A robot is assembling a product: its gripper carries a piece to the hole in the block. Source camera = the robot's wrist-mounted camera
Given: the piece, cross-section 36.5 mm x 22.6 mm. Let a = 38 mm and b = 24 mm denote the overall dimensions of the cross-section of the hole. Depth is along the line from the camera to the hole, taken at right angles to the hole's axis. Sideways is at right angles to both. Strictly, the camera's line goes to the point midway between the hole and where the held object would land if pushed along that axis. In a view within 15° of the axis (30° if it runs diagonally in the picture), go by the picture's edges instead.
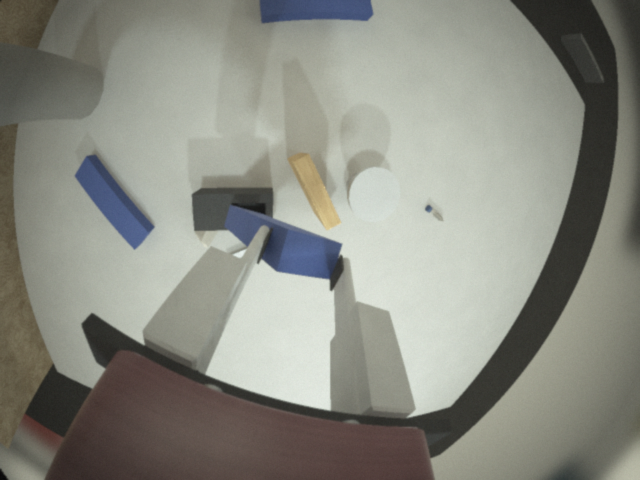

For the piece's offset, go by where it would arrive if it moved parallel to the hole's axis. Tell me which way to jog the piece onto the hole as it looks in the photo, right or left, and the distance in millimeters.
Right, 3.5 millimeters
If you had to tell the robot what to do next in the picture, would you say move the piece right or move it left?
I'd say move it right.
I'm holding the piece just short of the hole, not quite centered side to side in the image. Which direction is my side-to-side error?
Leftward.
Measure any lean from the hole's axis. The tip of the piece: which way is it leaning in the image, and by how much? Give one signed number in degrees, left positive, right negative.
17°
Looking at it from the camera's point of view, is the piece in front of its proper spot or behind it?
behind
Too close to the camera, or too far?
Too far.
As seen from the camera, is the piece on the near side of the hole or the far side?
far
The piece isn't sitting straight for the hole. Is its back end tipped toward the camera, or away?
Toward
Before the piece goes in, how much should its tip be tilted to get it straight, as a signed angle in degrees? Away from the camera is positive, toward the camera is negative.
-13°
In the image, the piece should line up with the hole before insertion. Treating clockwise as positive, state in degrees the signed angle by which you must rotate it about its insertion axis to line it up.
-18°
